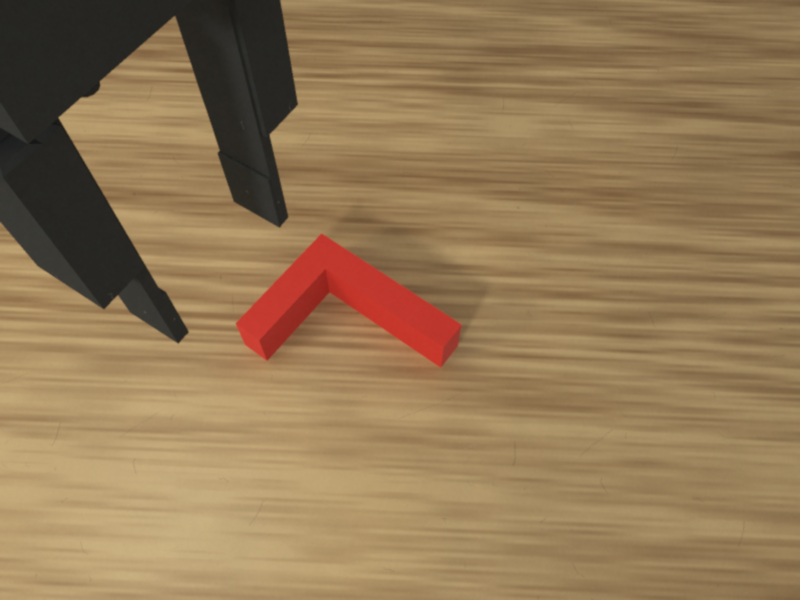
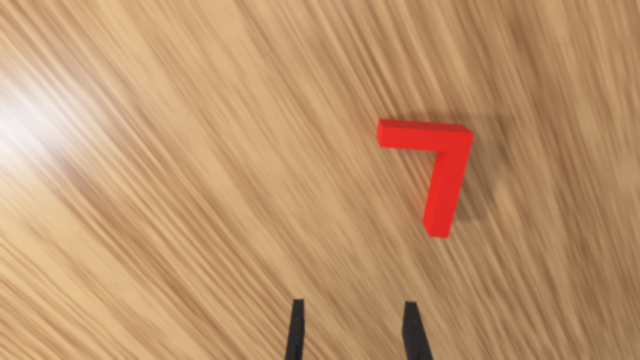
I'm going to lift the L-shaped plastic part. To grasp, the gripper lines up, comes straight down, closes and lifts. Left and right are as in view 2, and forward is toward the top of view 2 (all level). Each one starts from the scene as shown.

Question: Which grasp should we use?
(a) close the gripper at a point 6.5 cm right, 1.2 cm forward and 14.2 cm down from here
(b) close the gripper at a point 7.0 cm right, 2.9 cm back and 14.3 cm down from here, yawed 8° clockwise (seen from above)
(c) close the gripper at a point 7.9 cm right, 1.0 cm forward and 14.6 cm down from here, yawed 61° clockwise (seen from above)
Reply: (b)
